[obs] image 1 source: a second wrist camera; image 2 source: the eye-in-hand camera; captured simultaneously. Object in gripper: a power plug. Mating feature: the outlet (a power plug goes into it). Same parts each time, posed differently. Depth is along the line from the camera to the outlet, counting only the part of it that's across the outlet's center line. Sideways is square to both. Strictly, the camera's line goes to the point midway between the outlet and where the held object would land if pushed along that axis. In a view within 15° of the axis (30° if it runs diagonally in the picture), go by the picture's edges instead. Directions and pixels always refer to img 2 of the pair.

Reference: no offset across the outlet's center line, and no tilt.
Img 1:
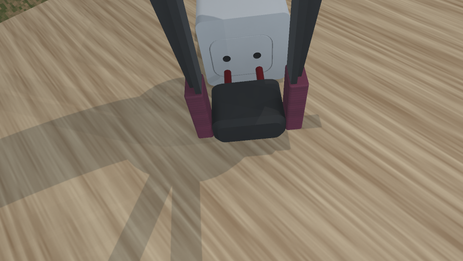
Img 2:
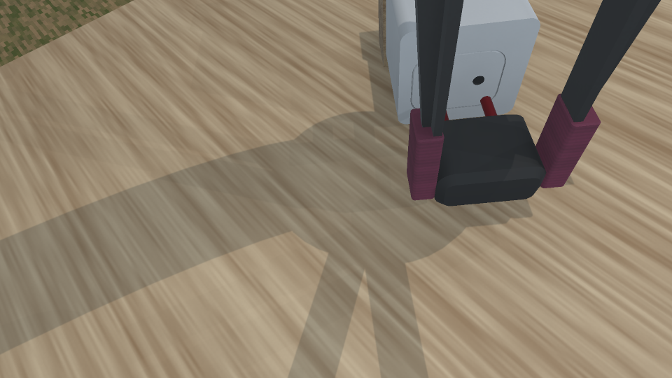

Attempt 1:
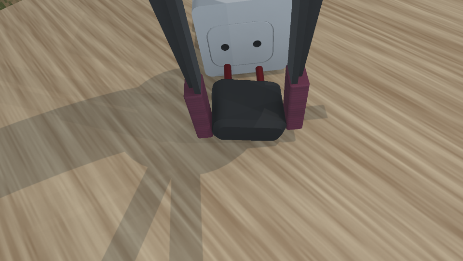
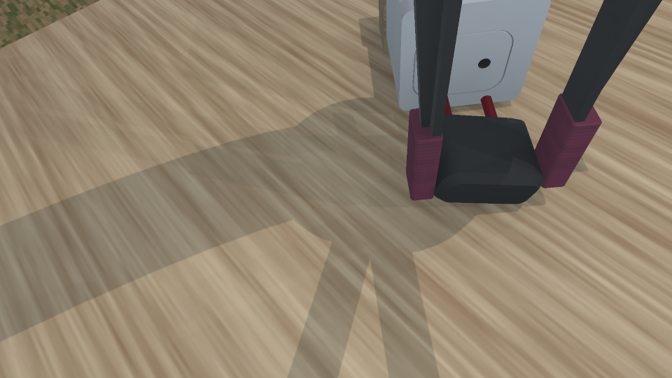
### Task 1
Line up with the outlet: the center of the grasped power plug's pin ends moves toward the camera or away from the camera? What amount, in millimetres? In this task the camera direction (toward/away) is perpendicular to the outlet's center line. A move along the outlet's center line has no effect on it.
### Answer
Toward, 6.9 mm
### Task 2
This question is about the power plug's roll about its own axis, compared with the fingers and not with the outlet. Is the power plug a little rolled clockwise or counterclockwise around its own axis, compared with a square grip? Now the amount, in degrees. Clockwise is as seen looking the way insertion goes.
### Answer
Clockwise, 14°
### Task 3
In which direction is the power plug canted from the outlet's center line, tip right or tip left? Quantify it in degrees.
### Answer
Right, 2°
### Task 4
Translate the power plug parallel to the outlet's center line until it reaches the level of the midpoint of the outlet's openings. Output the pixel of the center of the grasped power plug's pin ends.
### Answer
[458, 79]
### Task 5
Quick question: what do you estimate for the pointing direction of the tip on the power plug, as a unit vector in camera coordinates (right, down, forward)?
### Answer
[-0.05, -0.86, 0.51]

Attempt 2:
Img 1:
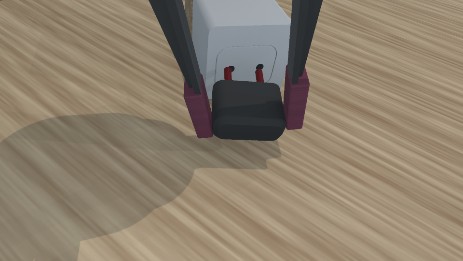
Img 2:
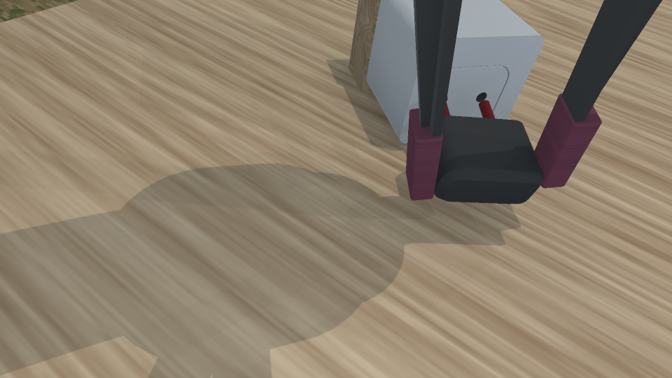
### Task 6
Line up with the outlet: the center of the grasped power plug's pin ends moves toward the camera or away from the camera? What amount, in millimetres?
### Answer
Away, 3.7 mm
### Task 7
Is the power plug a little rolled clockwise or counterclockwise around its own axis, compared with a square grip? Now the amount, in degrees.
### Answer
Clockwise, 14°
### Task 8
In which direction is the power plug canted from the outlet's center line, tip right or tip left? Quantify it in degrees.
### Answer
Right, 14°
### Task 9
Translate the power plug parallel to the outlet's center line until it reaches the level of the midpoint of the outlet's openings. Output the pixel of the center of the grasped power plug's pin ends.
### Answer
[457, 95]
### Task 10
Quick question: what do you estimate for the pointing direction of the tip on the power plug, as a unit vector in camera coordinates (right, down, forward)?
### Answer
[-0.05, -0.81, 0.58]

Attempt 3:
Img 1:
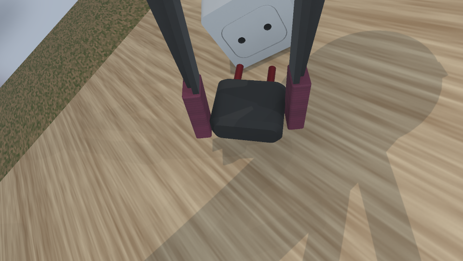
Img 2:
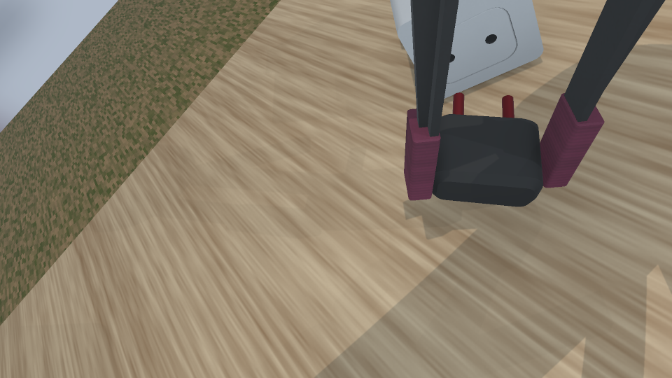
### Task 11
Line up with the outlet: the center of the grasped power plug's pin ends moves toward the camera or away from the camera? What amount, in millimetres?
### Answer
Away, 1.2 mm
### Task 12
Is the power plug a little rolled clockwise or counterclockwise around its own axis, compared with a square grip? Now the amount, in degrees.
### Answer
Counterclockwise, 1°
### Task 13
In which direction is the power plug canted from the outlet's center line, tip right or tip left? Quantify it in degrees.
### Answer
Right, 14°
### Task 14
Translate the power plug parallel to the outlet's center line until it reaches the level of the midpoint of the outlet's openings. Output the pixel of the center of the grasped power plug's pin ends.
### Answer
[465, 48]
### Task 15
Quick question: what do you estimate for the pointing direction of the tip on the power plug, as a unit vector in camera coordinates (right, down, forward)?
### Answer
[0.17, -0.86, 0.49]
